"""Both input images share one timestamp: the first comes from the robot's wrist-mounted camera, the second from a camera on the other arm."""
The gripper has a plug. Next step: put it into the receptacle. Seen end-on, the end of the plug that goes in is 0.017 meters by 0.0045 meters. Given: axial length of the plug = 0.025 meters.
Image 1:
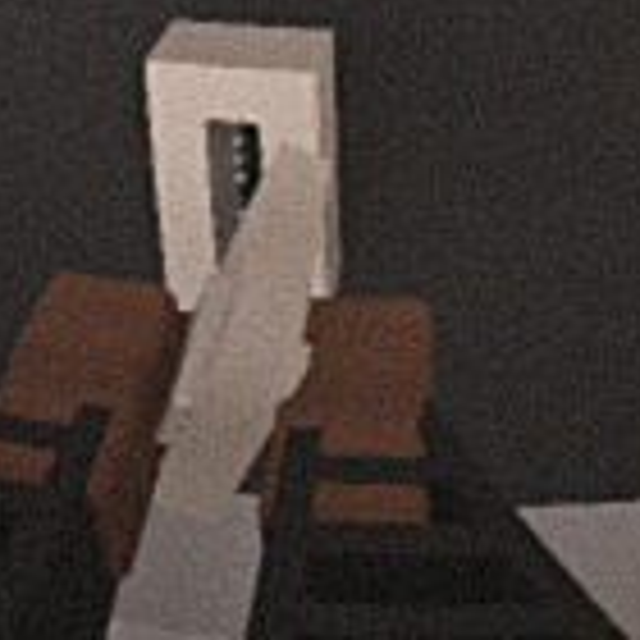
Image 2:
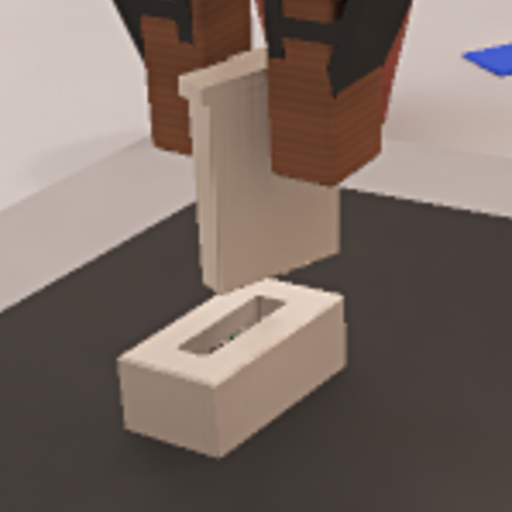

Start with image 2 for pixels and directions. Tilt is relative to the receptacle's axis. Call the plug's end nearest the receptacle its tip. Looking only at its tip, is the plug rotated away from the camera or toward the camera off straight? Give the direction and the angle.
Away from the camera, 4°

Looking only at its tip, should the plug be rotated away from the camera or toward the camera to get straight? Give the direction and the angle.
Toward the camera, 4°

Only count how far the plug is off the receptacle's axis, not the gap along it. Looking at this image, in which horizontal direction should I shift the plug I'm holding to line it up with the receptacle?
To the left.

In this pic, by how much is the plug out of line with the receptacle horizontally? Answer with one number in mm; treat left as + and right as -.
-5 mm

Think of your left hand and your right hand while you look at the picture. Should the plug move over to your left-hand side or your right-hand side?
It should move over to the left-hand side.

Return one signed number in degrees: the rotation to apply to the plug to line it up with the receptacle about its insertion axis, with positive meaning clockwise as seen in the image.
-23

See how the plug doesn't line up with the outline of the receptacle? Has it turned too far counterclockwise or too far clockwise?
clockwise

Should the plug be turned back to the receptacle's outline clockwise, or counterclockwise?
counterclockwise

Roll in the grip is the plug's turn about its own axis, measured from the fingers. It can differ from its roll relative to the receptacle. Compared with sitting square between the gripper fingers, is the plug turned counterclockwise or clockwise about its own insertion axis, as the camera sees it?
Clockwise

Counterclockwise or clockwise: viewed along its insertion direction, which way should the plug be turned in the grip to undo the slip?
It should be turned counterclockwise in the grip.
